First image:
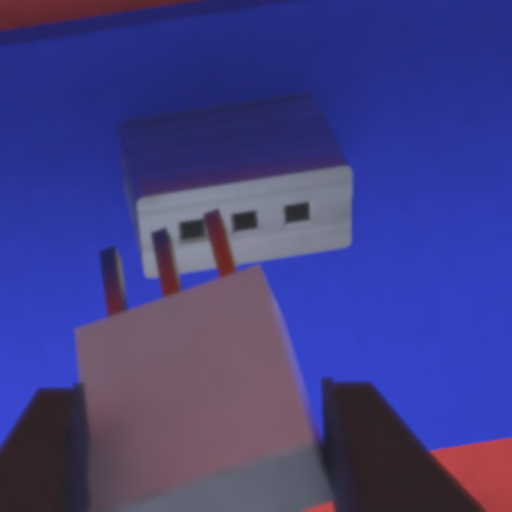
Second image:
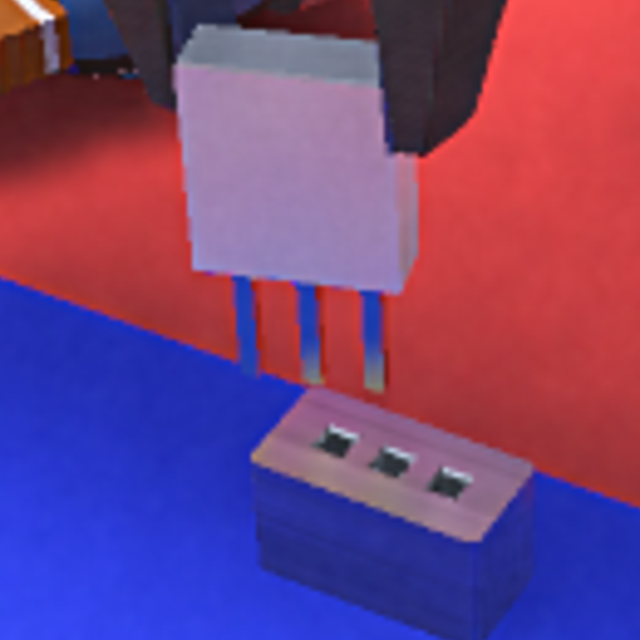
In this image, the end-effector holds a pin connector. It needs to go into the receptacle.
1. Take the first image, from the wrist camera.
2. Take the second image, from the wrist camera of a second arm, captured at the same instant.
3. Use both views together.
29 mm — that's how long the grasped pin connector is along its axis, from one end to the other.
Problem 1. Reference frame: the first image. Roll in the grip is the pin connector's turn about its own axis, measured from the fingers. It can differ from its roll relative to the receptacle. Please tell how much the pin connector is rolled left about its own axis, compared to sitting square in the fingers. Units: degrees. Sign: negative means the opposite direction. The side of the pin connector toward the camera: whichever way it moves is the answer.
17
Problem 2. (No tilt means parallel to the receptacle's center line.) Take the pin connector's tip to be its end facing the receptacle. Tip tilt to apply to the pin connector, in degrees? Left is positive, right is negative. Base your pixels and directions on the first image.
+2°
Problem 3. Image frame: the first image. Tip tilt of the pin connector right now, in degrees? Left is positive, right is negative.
-2°
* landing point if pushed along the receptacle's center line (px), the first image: (155, 213)
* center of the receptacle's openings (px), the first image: (246, 223)
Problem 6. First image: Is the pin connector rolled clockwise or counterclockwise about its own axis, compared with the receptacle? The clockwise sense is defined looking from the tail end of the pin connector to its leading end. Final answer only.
counterclockwise
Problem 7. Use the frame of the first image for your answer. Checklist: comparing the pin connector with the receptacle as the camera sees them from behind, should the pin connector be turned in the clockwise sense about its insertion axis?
Yes
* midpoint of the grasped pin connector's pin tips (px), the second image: (314, 377)
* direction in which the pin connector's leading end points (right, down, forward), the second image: [0.00, 0.75, 0.66]
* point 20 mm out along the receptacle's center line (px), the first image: (309, 396)
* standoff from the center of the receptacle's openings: 3.0 mm
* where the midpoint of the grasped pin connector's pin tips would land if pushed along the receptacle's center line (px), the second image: (316, 406)
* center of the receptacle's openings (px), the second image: (392, 462)
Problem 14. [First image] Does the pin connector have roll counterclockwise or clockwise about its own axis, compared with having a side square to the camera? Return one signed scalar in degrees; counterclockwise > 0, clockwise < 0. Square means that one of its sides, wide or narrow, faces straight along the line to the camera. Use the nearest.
12
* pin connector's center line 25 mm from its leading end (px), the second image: (296, 99)
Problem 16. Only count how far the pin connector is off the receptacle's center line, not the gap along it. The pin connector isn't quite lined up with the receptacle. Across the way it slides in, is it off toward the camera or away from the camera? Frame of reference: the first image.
toward
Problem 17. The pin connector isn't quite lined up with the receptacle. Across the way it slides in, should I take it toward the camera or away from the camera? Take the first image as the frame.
away
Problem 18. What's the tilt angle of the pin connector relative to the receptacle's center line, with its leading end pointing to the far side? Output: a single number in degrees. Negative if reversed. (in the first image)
5
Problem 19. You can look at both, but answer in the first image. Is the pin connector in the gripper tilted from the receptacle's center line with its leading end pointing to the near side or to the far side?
far side
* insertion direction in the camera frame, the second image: [-0.01, 0.69, 0.73]
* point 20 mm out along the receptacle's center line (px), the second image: (384, 260)
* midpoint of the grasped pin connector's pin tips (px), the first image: (161, 236)
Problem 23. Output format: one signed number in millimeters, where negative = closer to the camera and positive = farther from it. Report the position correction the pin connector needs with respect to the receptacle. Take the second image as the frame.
-7.0
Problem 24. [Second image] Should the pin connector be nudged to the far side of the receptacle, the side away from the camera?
No
